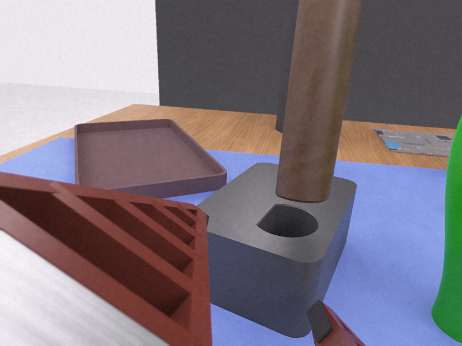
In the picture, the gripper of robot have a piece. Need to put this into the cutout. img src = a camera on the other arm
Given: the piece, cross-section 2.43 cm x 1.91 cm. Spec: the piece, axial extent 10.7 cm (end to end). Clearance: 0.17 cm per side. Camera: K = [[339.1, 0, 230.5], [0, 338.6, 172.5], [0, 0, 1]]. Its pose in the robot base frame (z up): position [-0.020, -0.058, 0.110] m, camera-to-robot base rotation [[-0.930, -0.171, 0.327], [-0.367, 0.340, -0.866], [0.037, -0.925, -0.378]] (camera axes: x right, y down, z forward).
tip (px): (298, 194)
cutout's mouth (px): (285, 219)
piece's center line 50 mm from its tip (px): (316, 66)
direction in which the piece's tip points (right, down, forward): [-0.09, 0.97, 0.24]
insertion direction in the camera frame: [-0.04, 0.92, 0.38]
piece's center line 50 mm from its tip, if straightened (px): (314, 66)
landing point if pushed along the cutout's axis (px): (295, 225)

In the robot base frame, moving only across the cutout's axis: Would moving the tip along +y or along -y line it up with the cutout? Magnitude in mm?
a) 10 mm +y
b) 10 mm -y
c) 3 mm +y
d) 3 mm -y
d

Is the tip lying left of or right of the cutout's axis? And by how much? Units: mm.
right, 4 mm

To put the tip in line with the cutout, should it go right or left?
left

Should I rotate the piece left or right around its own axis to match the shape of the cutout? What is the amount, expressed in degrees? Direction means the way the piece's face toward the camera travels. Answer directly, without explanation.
left, 1 degree

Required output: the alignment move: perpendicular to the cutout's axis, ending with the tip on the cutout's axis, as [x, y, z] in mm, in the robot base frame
[4.8, -3.2, 0.0]

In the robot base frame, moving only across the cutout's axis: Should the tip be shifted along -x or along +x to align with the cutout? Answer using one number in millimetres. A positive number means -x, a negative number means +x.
-5

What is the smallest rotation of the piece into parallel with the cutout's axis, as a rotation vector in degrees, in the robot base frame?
[-9, 0, 0]

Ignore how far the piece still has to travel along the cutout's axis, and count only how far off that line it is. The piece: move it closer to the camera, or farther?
Farther

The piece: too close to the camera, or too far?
Too close

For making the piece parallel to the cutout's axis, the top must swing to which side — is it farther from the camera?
no

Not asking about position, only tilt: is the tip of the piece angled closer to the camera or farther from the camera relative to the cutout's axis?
closer
